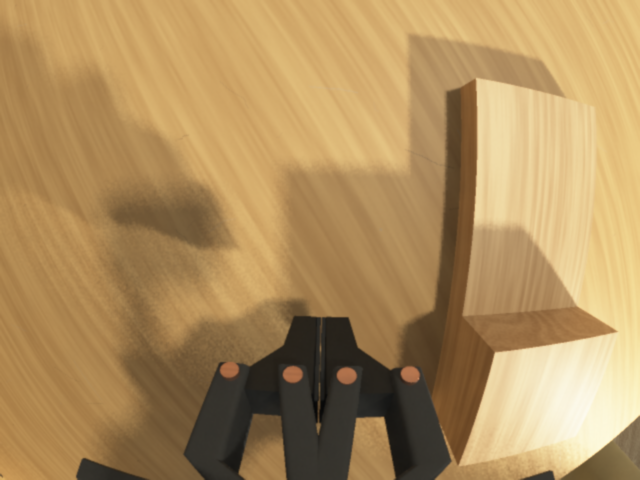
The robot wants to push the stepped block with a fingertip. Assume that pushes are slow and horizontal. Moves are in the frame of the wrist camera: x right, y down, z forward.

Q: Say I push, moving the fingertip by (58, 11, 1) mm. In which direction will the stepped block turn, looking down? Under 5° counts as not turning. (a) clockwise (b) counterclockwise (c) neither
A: b
